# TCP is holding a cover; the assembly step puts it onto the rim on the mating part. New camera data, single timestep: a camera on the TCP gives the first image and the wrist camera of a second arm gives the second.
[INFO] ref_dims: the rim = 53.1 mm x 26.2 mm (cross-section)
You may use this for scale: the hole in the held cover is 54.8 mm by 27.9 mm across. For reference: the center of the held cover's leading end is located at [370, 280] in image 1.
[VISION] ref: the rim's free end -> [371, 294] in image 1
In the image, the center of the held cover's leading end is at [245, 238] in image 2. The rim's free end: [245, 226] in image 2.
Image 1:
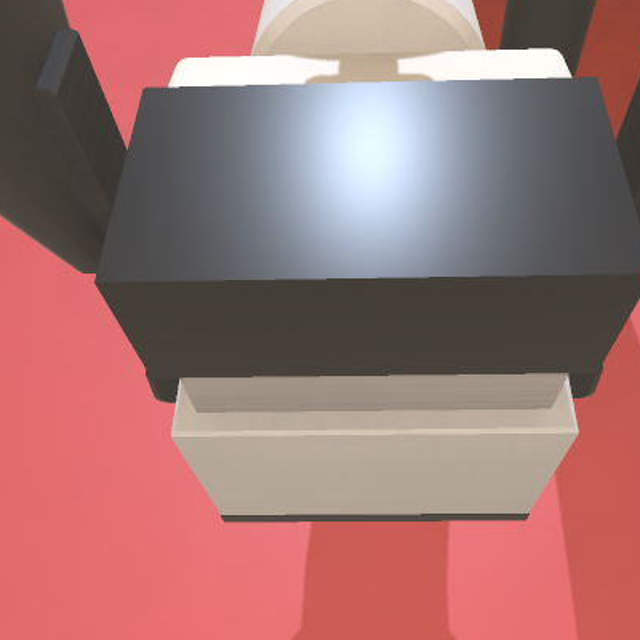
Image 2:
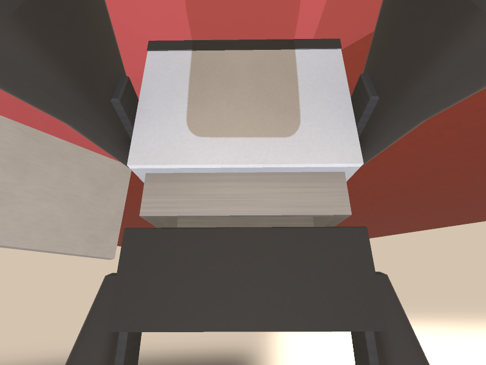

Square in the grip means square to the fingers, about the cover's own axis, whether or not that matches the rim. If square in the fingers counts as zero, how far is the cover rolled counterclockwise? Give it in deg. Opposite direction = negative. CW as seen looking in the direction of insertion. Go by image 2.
0
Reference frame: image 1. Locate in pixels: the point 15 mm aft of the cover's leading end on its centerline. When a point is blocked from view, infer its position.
[369, 209]
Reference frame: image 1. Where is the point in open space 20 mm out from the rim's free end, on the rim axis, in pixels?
[369, 200]
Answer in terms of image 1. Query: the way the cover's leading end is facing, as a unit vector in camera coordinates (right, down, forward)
[0.03, 0.54, 0.84]
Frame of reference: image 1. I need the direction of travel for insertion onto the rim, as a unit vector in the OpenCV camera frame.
[0.03, 0.54, 0.84]
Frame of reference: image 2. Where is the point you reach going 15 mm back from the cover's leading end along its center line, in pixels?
[245, 294]
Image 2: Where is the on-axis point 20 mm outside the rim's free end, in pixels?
[245, 300]
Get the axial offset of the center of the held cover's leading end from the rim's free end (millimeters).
3.4 mm
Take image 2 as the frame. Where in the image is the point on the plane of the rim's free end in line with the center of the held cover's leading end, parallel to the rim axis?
[245, 226]
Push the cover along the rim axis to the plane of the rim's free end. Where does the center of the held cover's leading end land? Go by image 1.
[371, 294]
